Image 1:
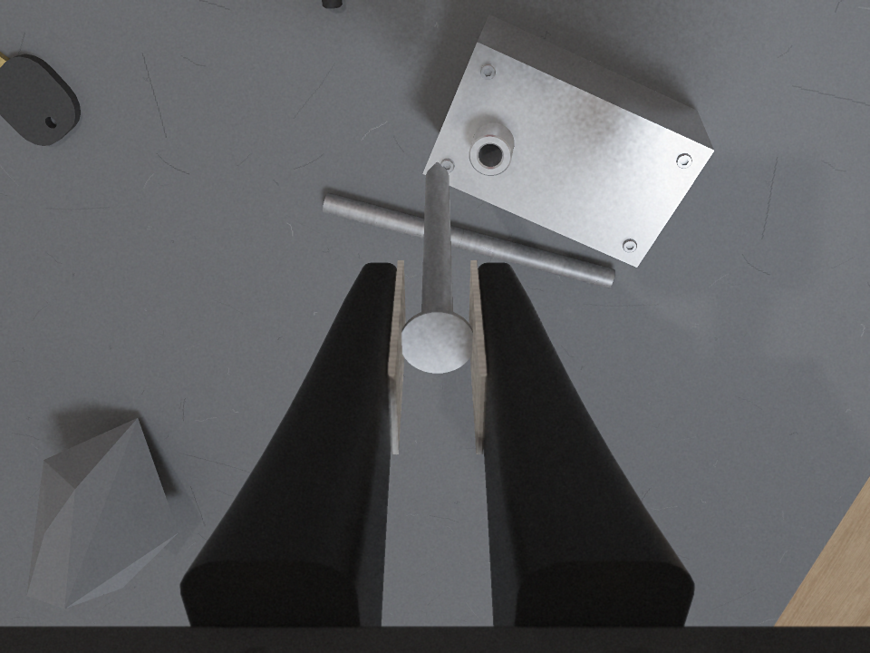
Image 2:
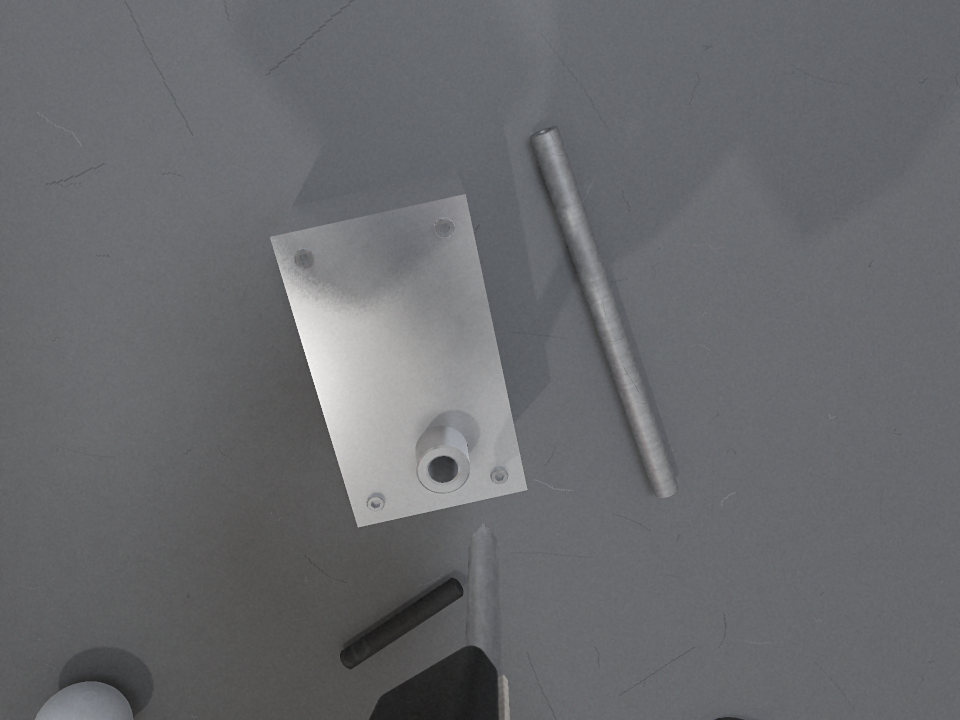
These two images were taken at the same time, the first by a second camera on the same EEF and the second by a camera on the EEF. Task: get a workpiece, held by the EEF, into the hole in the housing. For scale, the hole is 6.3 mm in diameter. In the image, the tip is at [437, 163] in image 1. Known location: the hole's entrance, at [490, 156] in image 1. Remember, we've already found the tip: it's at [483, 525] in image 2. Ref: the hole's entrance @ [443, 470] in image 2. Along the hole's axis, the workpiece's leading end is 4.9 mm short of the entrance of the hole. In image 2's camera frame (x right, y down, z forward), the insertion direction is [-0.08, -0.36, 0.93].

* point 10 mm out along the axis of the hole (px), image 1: [486, 170]
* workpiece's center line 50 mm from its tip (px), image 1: [437, 257]
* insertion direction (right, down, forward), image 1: [0.15, -0.56, 0.82]
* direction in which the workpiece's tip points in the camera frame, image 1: [0.00, -0.56, 0.83]
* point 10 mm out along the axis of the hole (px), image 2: [445, 495]
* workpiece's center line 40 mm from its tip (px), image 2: [483, 633]
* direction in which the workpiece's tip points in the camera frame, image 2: [0.00, -0.24, 0.97]
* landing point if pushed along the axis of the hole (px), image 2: [481, 513]
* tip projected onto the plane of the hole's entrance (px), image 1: [440, 156]
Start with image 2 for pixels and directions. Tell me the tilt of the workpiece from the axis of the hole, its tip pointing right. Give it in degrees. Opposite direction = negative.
4
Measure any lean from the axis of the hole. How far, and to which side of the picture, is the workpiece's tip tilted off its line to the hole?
4° to the right
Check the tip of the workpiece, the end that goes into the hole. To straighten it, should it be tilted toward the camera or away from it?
Toward the camera
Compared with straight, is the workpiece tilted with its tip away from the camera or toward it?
It's tilted with its tip away from the camera.
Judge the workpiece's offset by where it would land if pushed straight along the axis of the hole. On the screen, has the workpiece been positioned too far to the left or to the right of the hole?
It has been positioned too far to the right.
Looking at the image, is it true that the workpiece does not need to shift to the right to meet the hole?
Yes
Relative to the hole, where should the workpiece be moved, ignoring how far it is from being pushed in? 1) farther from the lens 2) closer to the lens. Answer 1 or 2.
2
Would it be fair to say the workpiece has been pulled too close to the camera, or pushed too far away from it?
pushed
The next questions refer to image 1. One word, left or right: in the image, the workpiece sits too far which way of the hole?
left
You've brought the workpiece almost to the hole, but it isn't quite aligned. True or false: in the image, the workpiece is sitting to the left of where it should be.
True
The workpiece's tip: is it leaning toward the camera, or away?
away
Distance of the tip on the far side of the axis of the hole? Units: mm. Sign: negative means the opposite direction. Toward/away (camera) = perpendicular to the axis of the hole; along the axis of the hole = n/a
4.5
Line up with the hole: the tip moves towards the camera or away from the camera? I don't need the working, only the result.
towards
